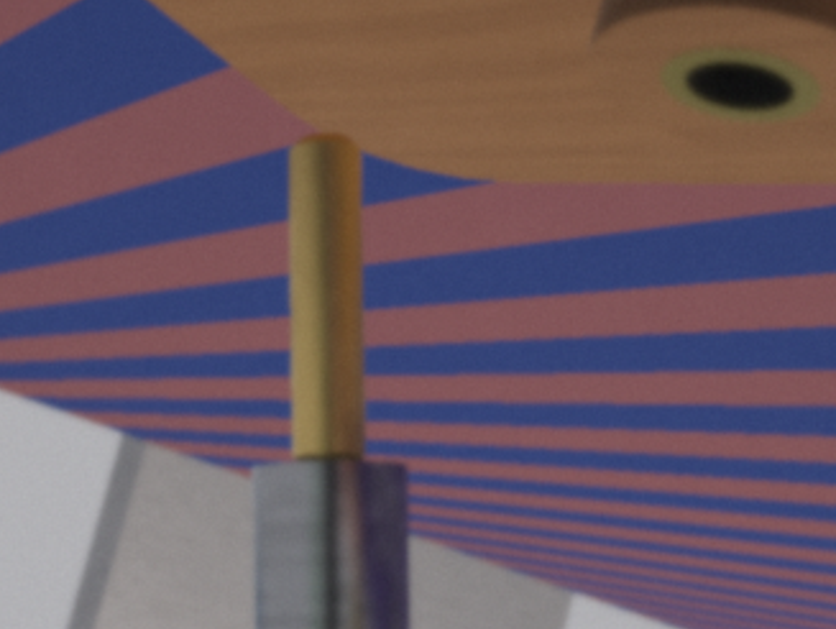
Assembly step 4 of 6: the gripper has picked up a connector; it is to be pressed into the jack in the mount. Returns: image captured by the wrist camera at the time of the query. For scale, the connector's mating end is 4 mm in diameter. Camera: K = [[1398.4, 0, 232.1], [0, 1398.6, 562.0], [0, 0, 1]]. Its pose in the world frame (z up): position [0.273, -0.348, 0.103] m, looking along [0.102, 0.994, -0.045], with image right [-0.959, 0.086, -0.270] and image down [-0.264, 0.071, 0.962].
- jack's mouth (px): (739, 85)
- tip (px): (324, 140)
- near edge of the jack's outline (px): (754, 63)
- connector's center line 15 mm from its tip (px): (328, 412)
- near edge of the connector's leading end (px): (323, 132)
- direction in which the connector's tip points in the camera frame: [-0.02, -1.00, 0.01]
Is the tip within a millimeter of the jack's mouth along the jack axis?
yes
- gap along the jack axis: 1 mm
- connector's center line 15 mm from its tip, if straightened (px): (251, 401)
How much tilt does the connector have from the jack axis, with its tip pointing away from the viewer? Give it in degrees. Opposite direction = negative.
-4
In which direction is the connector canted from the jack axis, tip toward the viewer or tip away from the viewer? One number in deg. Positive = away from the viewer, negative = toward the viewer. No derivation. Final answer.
-4
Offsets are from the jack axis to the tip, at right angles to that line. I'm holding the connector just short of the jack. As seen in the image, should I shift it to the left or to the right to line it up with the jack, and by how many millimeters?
To the right, 18 mm
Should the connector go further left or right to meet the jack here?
right
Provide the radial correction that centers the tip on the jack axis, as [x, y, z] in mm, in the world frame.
[-18.3, -16.4, 0.0]
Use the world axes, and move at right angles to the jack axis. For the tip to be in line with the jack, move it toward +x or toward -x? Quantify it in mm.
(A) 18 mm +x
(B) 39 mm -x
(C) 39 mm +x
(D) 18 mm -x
D
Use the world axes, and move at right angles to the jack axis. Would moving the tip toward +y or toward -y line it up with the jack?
-y
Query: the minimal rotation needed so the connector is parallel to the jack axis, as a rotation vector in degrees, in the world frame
[4, 16, 0]
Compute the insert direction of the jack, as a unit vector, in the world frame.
[0.00, 0.00, -1.00]
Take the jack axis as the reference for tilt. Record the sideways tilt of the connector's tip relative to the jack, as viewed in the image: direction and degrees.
Left, 16°
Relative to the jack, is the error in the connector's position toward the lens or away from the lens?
Away from the lens
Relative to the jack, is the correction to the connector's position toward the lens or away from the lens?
Toward the lens
